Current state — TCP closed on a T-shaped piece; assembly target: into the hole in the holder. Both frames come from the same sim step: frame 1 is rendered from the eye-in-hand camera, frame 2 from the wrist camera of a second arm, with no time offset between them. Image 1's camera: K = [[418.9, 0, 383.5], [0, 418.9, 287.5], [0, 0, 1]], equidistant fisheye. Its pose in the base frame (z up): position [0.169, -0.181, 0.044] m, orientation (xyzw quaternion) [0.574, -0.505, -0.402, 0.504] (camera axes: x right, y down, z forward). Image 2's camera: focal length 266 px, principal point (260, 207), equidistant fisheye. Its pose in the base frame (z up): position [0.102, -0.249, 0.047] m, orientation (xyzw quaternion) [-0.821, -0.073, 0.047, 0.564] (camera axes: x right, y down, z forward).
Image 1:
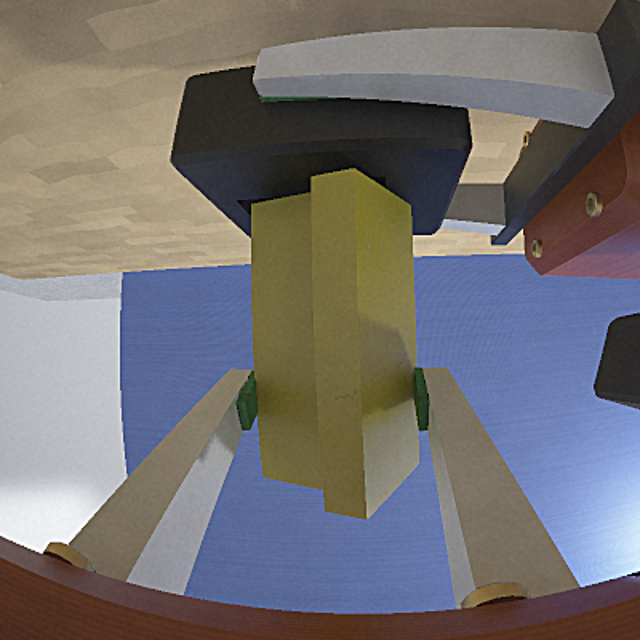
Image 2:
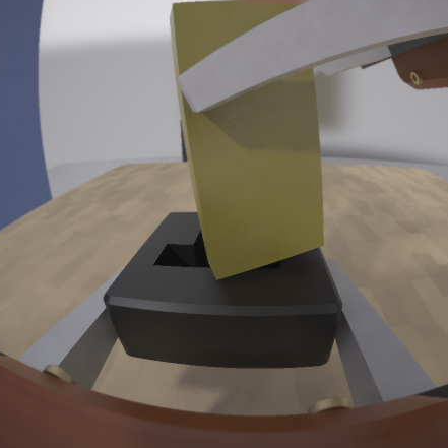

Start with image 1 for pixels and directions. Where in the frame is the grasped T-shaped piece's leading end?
(323, 199)
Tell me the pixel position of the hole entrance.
(314, 208)
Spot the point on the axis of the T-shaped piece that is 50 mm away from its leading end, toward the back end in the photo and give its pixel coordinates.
(331, 442)
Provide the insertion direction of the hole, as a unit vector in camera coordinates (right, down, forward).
[-0.02, -0.99, 0.16]
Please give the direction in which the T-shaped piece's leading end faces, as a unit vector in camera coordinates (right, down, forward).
[-0.03, -1.00, 0.05]
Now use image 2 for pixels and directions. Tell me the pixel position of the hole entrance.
(222, 238)
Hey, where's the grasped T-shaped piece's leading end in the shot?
(252, 239)
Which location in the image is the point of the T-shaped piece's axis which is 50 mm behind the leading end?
(228, 53)
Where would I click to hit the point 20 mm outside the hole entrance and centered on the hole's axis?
(219, 172)
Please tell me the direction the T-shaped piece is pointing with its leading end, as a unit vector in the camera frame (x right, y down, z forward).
[0.11, 0.93, 0.34]
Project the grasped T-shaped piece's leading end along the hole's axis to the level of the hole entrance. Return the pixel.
(252, 244)
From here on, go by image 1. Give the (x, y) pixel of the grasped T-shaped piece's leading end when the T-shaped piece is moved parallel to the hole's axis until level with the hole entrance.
(323, 193)
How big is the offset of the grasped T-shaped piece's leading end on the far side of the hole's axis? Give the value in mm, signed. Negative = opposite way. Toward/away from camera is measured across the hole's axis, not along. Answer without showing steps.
-9
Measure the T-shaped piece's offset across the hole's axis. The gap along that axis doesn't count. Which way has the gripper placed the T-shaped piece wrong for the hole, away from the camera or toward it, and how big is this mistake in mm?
Toward the camera, 9 mm.
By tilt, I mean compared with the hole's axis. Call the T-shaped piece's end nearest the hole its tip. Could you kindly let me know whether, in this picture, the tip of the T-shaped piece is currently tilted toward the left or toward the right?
The tip is tilted toward the left.
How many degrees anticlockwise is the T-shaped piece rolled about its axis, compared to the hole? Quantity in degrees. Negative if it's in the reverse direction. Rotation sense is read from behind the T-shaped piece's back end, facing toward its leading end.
22.2
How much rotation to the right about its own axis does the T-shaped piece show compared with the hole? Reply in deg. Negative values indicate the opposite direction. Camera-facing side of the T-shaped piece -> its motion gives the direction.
-22.2
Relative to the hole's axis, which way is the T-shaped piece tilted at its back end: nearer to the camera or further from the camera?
Further
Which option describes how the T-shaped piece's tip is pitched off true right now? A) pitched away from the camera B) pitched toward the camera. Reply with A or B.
B
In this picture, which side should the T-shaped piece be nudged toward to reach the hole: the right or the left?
It should be nudged toward the left.
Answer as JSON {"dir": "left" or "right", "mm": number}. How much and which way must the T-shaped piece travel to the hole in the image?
{"dir": "left", "mm": 2}
